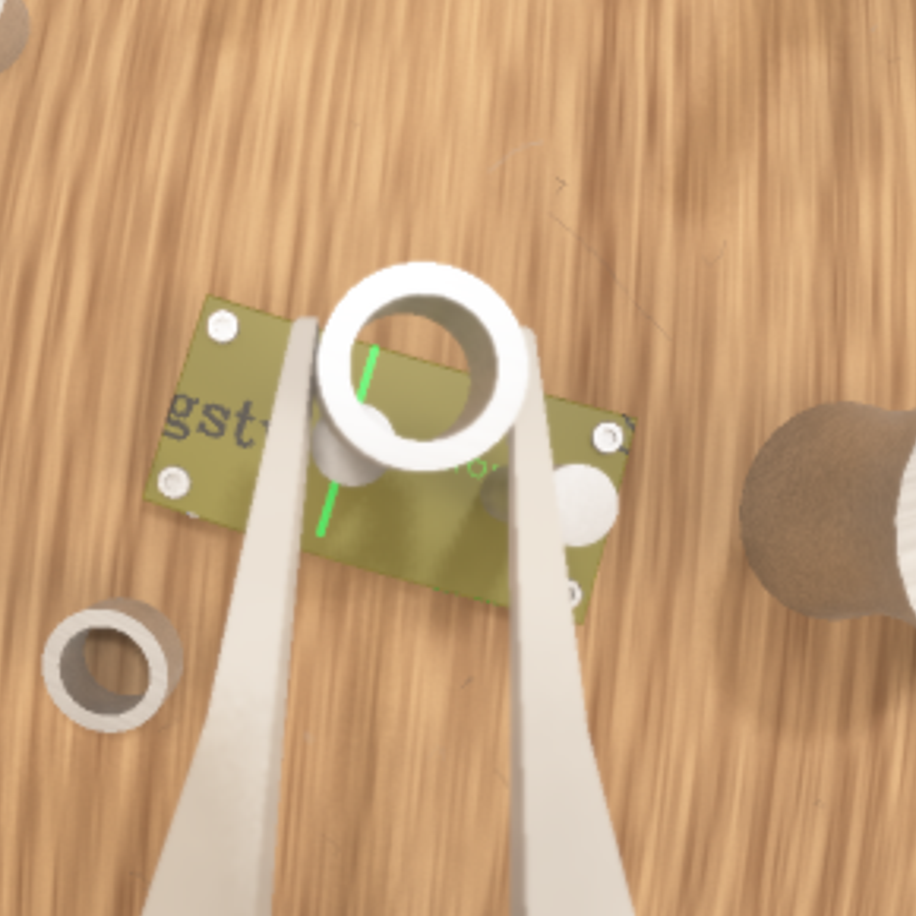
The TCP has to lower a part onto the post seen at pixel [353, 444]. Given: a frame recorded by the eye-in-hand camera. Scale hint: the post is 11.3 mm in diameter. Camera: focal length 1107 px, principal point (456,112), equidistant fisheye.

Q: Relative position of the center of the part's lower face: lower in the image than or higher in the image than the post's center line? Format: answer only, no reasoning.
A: Higher
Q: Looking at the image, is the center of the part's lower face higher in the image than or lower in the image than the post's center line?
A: Higher
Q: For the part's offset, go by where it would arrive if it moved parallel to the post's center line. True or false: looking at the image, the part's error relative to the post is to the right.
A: True
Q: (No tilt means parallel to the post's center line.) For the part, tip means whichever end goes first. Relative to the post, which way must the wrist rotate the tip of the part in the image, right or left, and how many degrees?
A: Right, 4.4 degrees
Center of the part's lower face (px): (404,379)
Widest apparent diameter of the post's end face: 85 px
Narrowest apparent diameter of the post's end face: 83 px
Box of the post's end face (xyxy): [311, 402, 395, 485]
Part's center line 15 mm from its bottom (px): (419,369)
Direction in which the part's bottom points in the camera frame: [-0.16, 0.31, 0.94]
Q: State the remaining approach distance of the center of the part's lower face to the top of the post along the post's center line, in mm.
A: Hard to tell from nearly end-on: about 0 to 13 mm. A look from the side would help.
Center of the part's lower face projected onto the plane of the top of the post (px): (404,379)
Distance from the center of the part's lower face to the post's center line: 11 mm
